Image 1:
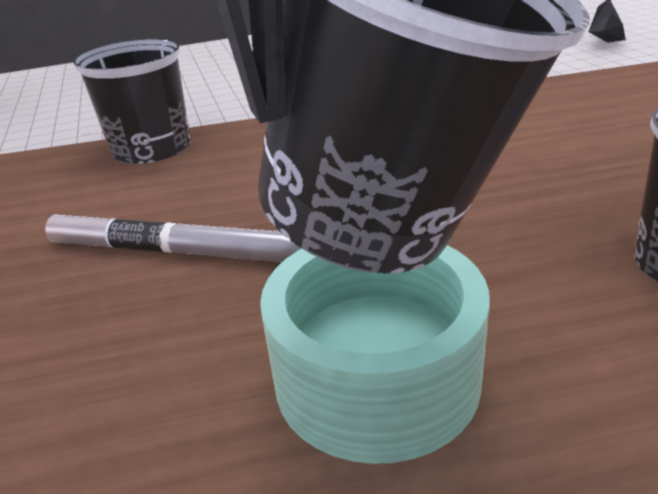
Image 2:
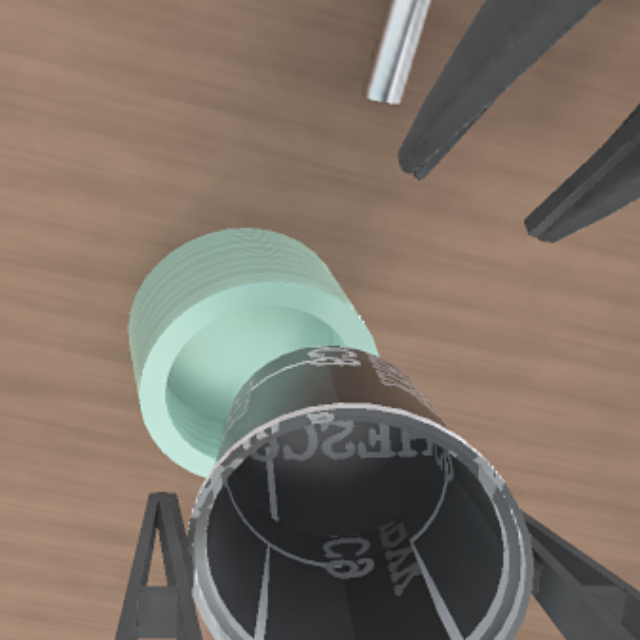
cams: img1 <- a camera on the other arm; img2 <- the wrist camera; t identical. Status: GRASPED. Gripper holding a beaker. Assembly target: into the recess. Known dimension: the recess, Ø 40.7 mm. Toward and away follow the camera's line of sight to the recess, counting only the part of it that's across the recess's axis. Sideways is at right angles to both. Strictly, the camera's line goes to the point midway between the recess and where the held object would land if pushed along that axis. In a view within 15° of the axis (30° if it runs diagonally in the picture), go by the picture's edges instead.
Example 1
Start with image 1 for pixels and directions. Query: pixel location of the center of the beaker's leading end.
[355, 203]
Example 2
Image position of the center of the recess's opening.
[373, 290]
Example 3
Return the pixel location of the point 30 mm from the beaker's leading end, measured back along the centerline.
[406, 57]
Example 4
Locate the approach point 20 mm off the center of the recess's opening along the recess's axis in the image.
[369, 215]
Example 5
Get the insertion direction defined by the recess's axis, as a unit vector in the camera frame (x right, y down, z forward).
[0.07, 0.83, 0.55]
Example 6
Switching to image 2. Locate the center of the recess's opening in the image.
[259, 389]
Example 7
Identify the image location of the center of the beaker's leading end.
[328, 444]
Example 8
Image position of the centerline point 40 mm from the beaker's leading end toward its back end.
[349, 550]
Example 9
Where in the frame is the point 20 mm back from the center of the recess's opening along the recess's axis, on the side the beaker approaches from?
[281, 445]
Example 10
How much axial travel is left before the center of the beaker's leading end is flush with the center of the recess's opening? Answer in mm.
28 mm
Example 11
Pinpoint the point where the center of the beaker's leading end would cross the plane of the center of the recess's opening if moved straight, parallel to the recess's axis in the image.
[290, 364]
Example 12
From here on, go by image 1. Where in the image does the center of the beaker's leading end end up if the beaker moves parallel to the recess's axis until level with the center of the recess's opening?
[362, 314]
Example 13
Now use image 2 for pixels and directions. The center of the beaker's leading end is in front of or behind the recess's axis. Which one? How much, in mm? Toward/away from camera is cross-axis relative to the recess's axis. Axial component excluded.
in front, 3 mm
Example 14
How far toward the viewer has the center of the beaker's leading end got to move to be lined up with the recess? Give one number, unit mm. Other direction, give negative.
-3
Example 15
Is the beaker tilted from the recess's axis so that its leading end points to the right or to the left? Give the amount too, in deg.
right, 5.8°
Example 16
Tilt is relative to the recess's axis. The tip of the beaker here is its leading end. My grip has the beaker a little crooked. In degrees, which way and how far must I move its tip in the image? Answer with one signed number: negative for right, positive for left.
5.8°
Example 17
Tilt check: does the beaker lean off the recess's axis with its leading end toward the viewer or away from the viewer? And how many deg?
away, 18.9°
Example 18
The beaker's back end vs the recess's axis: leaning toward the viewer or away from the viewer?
toward
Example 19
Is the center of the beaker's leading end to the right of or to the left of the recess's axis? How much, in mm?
right, 8 mm
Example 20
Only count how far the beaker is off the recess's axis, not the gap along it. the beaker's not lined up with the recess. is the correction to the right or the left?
to the left
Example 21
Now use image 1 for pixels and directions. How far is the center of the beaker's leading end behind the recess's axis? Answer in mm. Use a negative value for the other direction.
-8
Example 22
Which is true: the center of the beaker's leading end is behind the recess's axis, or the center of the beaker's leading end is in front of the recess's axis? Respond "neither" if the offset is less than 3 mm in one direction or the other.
in front
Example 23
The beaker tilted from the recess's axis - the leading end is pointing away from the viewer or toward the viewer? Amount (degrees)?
away, 7.2°
